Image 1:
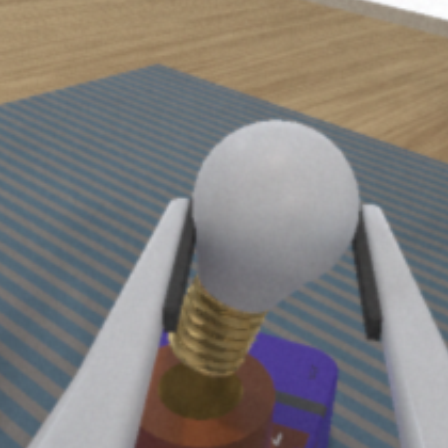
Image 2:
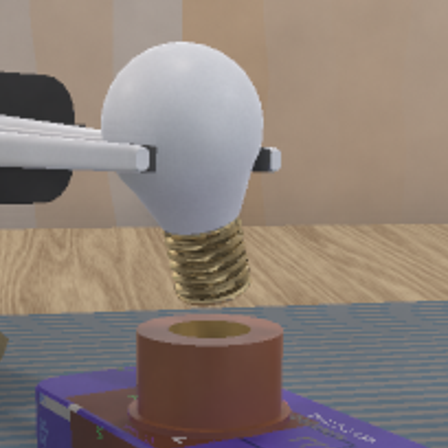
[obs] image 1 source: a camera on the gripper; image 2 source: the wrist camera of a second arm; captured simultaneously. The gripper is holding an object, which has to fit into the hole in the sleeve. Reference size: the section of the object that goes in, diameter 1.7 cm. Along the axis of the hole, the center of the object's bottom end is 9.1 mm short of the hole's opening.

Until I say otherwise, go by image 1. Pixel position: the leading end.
(204, 349)
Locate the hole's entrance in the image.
(200, 388)
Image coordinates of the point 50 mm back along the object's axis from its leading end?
(304, 146)
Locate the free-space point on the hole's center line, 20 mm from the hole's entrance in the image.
(206, 309)
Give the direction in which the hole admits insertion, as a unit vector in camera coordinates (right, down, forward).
[-0.08, 0.93, 0.35]
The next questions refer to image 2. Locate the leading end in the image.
(214, 288)
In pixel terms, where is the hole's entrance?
(209, 328)
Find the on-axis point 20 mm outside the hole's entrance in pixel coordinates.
(210, 237)
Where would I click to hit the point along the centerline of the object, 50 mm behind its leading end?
(169, 62)
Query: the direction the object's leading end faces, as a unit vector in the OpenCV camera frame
[0.18, 0.84, 0.51]
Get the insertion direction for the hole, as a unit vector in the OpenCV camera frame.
[0.00, 0.96, 0.27]
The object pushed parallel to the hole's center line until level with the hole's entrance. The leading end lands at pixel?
(213, 329)
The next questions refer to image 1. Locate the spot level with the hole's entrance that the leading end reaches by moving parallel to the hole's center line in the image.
(201, 384)
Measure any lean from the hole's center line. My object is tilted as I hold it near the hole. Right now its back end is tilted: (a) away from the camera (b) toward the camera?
a
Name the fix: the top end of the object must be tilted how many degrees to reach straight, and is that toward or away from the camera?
2 degrees toward the camera
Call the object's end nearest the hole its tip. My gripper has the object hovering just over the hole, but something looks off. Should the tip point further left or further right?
Further right.
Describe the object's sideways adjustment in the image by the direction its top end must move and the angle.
Left, 19°
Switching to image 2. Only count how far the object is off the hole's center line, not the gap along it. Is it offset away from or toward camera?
Toward
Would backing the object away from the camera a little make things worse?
No
